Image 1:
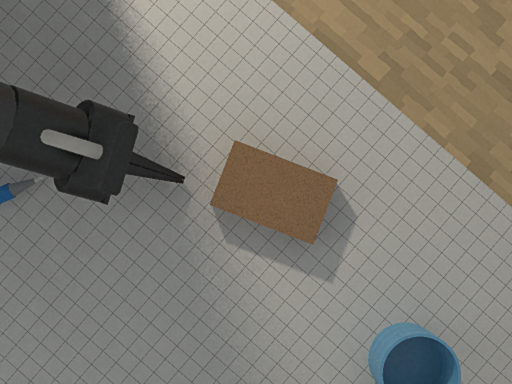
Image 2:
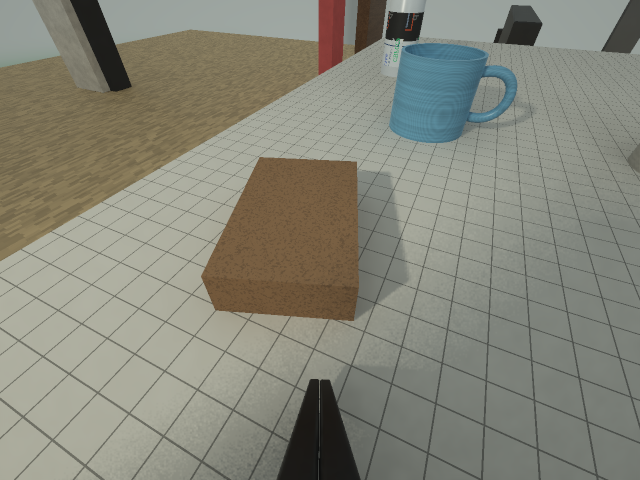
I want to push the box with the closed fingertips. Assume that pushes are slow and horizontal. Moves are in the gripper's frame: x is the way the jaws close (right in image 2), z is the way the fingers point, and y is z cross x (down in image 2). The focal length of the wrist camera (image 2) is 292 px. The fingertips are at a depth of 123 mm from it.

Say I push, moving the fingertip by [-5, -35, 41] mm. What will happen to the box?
It slides along with almost no turn.

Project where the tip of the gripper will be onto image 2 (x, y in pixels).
[311, 288]
